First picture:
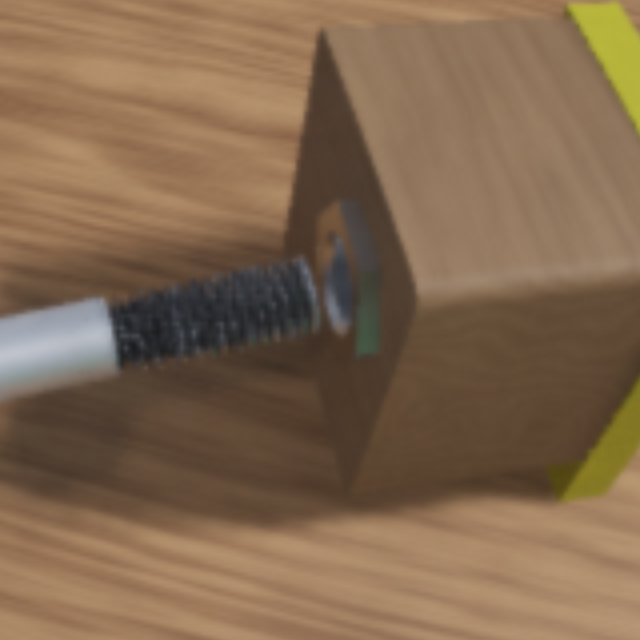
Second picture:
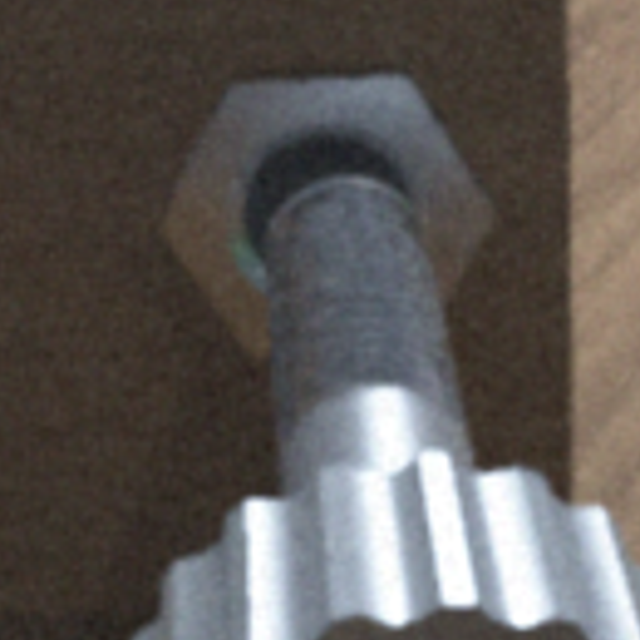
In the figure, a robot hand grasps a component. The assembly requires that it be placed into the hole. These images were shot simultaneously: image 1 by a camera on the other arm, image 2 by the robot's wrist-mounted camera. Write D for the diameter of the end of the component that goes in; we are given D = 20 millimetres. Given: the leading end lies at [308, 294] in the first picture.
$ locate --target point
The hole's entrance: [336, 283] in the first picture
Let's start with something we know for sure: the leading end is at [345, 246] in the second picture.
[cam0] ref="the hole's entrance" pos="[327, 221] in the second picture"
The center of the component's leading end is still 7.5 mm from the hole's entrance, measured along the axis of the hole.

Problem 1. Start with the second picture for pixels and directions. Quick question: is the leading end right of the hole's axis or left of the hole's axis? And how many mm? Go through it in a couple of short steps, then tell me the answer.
Leading end at [345, 246], hole at [327, 221]
Gap along the axis ≈ 7.5 mm
Pushed straight in, it lands at [346, 223]
Its miss has a component of 18.9 px right
Scale that way ≈ 7.99 px/mm
Offset = 18.9 / 7.99 = 2.4 mm
=> 2.4 mm right

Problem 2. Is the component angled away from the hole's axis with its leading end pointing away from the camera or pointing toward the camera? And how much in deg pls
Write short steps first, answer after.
If it were straight, the component would be seen about 22° from end-on
It's seen about 28° from end-on
Its tail end leans 28 - 22 = 6° away from the camera, so its leading end points toward the camera
=> 6 degrees toward

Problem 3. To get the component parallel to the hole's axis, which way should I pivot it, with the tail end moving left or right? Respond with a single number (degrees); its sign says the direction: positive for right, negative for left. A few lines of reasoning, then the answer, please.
Leading end at [345, 246]
50 mm back along its center line: [376, 475]
If it were straight, that would be at [339, 438]
The difference has a component of 38.7 px right
At about 10.0 px/mm, that's 38.7 / 10.0 = 3.9 mm
Its tail end leans asin(3.9 / 50) = 4° that way, so its leading end points left
=> -4

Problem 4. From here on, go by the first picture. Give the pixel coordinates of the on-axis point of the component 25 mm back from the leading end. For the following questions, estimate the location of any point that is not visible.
[207, 316]

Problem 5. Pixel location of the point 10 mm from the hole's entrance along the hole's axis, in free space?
[296, 287]

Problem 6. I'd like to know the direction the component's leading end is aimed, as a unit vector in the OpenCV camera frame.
[0.98, -0.20, 0.03]

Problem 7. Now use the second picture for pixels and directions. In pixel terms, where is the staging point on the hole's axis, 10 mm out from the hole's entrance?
[325, 252]

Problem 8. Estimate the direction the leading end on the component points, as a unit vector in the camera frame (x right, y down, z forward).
[-0.11, -0.48, 0.87]

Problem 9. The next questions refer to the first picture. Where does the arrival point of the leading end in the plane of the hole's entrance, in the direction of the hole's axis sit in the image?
[338, 291]

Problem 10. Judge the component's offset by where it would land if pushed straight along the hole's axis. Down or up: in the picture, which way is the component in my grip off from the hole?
down

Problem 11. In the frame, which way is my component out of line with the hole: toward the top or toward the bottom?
bottom
